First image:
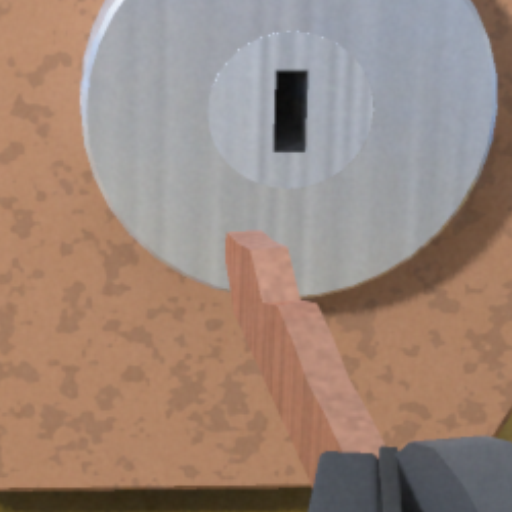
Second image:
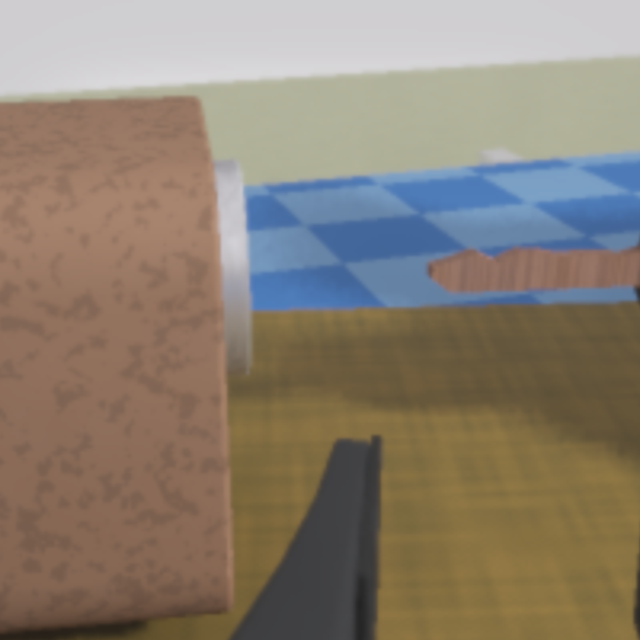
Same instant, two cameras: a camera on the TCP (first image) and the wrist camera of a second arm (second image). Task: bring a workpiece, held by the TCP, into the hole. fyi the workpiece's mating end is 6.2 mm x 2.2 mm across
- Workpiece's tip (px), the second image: [429, 270]
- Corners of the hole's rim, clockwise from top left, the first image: [275, 69], [308, 69], [305, 151], [273, 152]
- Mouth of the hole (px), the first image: [290, 111]
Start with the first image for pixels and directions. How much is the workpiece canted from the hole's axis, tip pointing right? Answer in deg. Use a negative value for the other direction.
-6
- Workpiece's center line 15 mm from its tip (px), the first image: [303, 366]
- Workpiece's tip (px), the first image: [243, 244]
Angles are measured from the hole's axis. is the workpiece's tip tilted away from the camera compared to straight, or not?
no
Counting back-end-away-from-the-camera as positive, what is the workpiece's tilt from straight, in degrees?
6 degrees
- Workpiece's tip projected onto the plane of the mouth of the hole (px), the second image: [245, 280]
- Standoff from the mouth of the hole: 2.59 cm
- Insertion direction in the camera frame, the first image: [-0.04, -0.33, 0.94]
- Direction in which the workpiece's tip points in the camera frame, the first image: [-0.18, -0.39, 0.90]
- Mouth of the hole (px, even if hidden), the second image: [242, 266]
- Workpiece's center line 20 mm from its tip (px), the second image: [558, 266]
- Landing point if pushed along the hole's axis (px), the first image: [215, 112]
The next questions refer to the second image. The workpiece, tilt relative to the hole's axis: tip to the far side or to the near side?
Near side
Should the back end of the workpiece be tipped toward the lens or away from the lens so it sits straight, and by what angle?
Toward the lens, 9°
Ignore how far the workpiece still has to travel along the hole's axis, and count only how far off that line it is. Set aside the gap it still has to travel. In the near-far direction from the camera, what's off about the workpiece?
It's too near the camera.
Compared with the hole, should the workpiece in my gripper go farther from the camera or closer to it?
It should go farther from the camera.
